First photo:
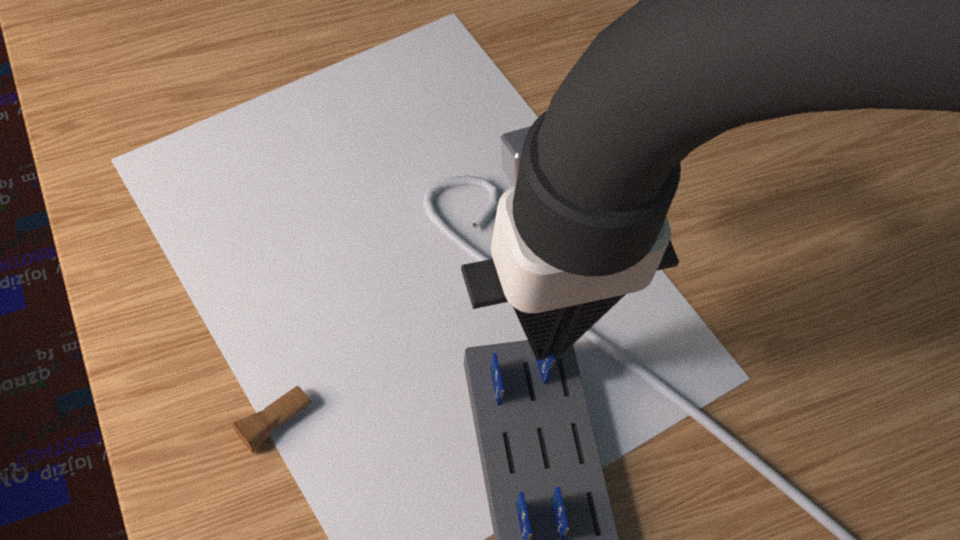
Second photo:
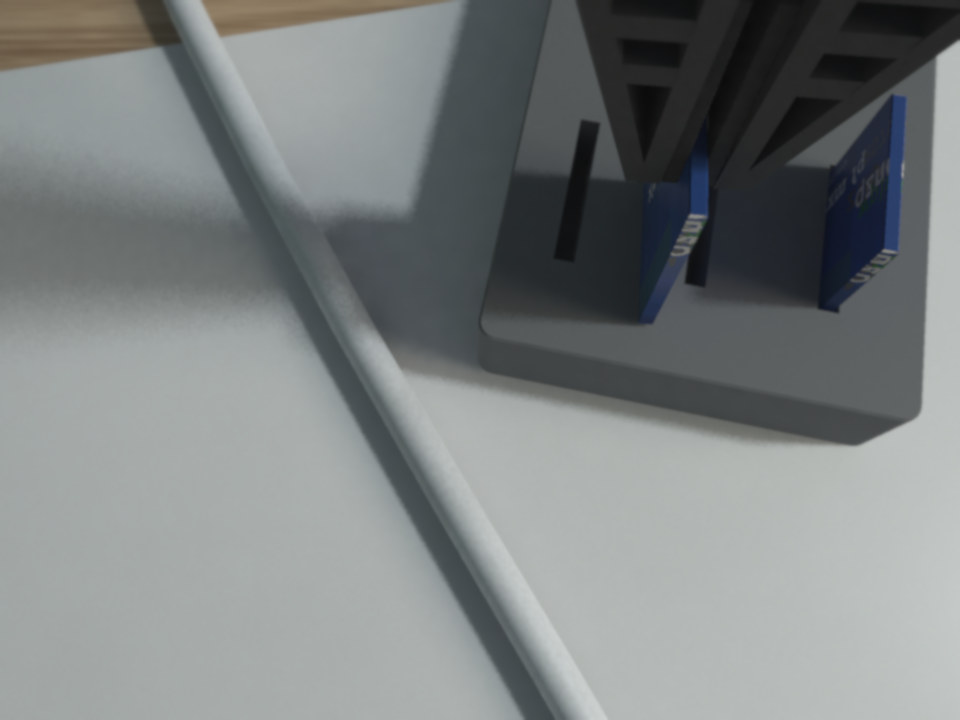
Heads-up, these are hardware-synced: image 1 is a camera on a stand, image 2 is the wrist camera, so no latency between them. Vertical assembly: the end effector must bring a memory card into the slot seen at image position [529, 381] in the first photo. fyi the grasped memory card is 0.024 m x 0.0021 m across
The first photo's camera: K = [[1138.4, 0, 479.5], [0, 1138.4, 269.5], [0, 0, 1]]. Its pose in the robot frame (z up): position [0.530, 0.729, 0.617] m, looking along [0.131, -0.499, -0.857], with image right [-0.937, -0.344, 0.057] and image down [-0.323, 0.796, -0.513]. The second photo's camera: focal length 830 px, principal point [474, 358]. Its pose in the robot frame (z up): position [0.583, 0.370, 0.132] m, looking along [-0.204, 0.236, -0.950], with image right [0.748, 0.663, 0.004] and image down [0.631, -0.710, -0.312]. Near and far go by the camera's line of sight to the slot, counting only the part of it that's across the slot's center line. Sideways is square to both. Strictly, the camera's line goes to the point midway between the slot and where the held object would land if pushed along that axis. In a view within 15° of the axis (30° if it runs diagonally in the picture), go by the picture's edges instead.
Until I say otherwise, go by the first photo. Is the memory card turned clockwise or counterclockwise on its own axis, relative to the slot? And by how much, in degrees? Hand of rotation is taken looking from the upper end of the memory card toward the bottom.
counterclockwise, 6.1°
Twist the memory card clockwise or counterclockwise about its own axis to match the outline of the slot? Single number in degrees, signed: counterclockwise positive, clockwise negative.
-6.1
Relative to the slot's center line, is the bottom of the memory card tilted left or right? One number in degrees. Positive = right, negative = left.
-1.4
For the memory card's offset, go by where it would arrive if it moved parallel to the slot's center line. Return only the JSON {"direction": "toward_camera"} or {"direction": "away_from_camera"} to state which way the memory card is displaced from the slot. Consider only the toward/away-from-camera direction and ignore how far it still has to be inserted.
{"direction": "away_from_camera"}
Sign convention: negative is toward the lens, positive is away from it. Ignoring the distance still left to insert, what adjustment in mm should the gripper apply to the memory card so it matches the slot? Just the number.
-11
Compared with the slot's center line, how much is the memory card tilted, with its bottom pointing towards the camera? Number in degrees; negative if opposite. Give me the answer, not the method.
-0.6
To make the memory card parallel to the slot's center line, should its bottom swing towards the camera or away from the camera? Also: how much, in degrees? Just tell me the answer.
towards, 0.6°
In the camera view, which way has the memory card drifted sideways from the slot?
To the right
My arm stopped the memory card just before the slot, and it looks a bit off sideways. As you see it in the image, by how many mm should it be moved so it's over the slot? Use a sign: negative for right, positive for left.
+4 mm
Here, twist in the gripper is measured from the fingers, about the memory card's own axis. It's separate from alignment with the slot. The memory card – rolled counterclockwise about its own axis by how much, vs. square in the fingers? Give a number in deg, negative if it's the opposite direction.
0.0
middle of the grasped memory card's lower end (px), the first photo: [539, 366]
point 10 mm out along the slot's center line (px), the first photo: [531, 373]
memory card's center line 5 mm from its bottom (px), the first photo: [540, 362]
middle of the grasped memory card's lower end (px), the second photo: [647, 251]
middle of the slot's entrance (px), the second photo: [704, 212]
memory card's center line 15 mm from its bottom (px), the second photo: [668, 200]
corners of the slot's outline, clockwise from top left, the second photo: [704, 141], [724, 145], [705, 288], [684, 283]
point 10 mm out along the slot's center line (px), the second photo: [723, 179]
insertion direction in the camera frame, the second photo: [0.00, 0.31, 0.95]
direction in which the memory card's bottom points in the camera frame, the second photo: [0.01, 0.33, 0.94]
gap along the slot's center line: 0 mm
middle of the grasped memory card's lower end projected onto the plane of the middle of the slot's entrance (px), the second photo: [647, 252]
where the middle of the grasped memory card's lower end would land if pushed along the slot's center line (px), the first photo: [539, 366]
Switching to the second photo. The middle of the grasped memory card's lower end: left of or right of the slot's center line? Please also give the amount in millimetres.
left, 5 mm
